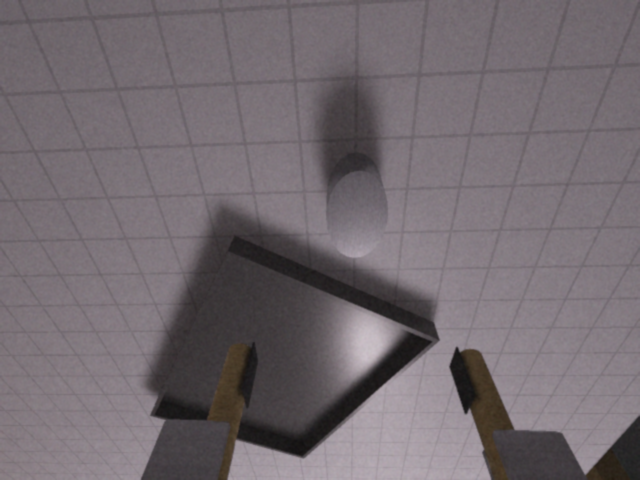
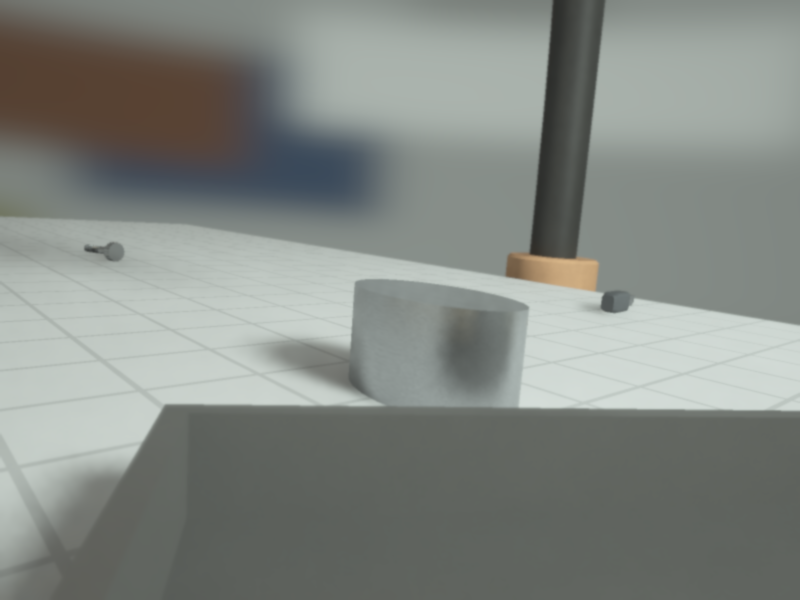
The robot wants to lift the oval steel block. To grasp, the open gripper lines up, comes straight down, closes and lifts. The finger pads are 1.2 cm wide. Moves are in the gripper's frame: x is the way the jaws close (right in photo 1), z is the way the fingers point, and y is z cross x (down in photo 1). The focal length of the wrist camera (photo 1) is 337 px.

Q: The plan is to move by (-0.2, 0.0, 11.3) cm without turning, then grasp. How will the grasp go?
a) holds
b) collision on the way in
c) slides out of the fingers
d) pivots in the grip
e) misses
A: a
